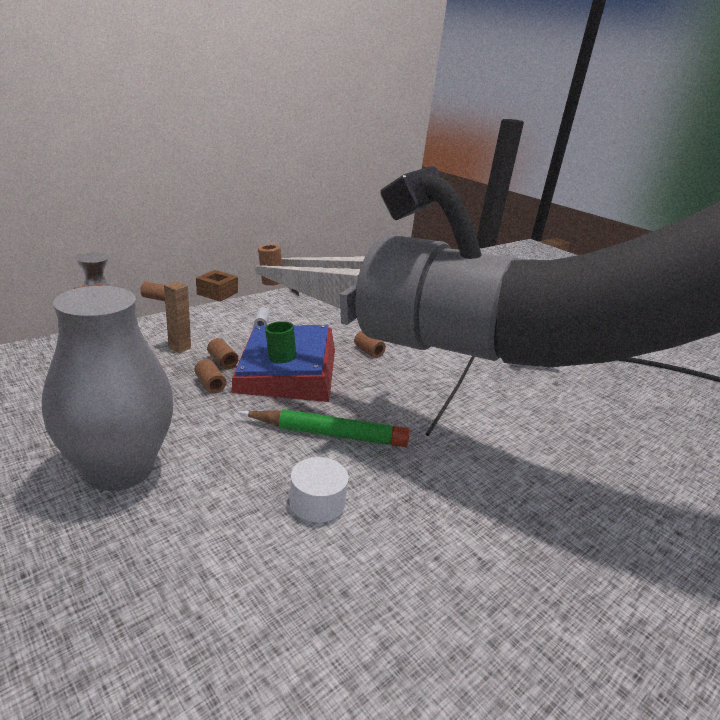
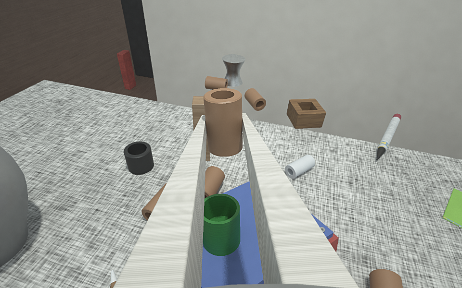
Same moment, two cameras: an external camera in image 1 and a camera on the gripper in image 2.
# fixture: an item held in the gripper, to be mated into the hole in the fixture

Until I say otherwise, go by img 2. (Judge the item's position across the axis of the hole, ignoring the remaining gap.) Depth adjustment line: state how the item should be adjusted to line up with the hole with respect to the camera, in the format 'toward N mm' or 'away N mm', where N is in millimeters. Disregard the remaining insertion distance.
toward 6 mm
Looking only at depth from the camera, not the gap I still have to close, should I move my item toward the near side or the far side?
Toward the near side.
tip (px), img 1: [273, 281]
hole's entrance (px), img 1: [279, 327]
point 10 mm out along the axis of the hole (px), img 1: [278, 317]
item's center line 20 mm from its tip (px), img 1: [270, 259]
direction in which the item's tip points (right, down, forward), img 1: [0.03, 0.87, 0.48]
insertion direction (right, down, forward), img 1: [0.03, 0.87, 0.48]
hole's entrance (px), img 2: [219, 207]
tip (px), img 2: [225, 146]
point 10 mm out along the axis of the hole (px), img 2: [218, 196]
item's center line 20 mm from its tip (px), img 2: [223, 114]
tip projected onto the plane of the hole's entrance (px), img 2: [228, 200]
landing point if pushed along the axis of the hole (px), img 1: [277, 323]
